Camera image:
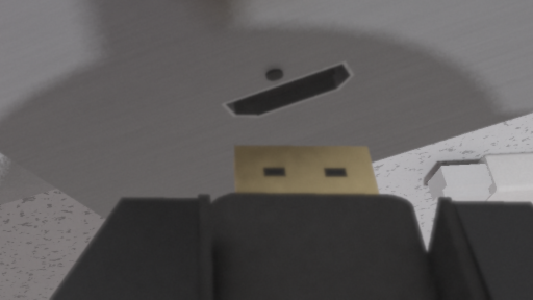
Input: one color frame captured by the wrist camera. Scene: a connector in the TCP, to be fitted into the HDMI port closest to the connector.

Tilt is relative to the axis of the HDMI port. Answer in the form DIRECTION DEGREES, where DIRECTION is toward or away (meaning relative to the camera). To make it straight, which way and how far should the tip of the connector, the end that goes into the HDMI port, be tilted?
toward 22
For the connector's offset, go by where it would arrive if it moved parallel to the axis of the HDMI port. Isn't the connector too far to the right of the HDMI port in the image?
No
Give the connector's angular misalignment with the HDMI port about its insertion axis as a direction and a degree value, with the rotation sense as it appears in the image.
clockwise 27 deg
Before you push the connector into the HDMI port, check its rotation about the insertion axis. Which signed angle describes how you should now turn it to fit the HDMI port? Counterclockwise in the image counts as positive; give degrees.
+27°
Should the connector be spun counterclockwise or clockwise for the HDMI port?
Counterclockwise
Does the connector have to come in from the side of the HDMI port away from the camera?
No
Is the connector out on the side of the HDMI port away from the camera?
No
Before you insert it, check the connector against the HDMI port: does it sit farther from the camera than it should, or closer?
Closer
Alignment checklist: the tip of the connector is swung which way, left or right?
right
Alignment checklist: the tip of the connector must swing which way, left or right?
left
